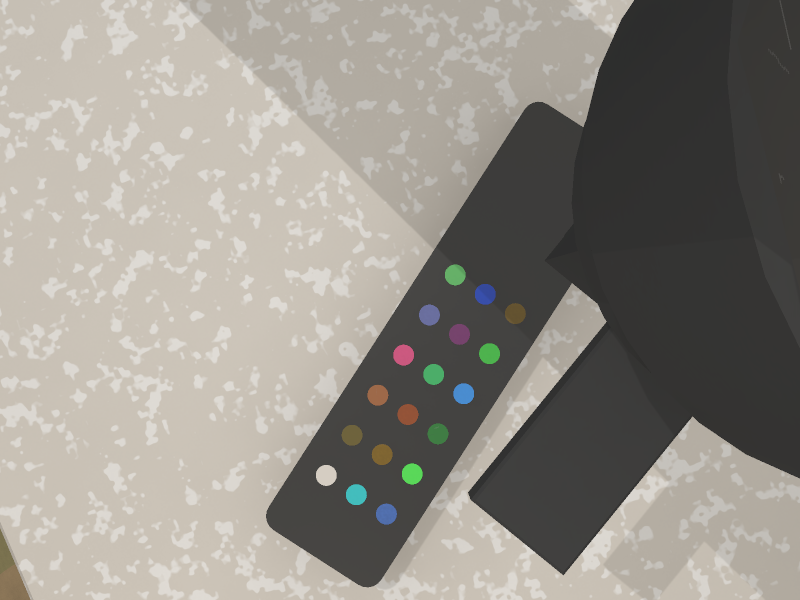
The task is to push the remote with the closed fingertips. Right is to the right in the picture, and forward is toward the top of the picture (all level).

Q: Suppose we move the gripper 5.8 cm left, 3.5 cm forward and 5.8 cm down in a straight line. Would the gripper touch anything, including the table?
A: No
